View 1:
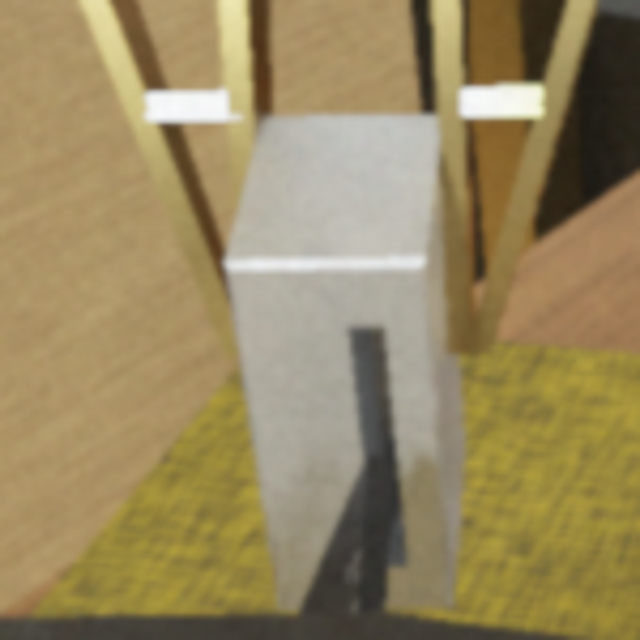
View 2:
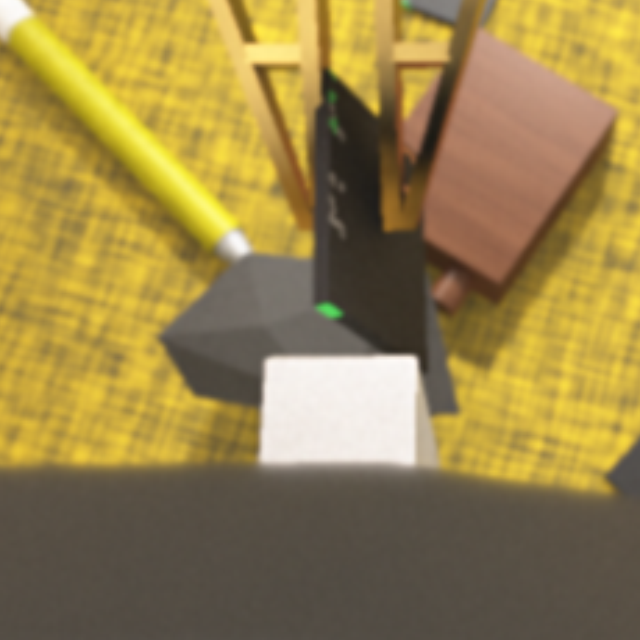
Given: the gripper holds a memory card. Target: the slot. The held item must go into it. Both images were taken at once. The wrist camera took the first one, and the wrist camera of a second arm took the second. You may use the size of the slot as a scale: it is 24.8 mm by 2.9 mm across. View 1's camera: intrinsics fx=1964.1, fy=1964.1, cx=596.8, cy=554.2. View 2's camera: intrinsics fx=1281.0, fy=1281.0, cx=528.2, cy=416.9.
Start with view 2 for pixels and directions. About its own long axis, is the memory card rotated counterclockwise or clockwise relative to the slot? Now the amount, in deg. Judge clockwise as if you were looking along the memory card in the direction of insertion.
Clockwise, 24°

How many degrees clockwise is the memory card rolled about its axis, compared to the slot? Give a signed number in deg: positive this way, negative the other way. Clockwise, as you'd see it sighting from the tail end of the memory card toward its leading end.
24

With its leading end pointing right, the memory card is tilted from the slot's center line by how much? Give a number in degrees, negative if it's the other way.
2

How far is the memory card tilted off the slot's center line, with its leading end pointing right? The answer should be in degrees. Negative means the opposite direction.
2

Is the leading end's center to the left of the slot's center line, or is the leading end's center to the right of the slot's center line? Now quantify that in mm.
Right, 3.7 mm

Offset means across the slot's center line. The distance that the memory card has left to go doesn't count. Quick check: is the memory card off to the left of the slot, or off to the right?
It's off to the right.

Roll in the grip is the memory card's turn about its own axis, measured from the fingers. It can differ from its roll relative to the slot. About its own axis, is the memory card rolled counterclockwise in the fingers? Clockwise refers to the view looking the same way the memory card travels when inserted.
No

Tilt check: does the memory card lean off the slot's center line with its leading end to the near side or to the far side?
Near side

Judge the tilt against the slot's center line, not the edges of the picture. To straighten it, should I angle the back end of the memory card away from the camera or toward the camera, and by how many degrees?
Toward the camera, 2 degrees

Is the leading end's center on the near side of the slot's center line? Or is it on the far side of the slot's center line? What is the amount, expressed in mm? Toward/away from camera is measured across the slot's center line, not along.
Far side, 2.9 mm

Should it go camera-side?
Yes.
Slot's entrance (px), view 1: (379, 453)
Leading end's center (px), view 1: (331, 566)
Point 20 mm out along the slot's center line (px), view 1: (358, 615)
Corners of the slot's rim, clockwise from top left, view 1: (347, 326), (384, 326), (408, 568), (374, 568)
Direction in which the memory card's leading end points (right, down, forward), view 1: [-0.05, -0.66, 0.75]
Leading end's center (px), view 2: (374, 342)
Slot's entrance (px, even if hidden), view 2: (340, 414)
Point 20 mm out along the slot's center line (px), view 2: (346, 258)
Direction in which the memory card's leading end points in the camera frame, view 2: [0.05, 0.93, -0.35]
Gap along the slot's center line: 10.4 mm
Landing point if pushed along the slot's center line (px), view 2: (372, 423)
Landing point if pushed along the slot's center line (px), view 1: (343, 486)

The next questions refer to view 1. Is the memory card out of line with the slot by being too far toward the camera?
No

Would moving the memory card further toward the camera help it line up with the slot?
Yes
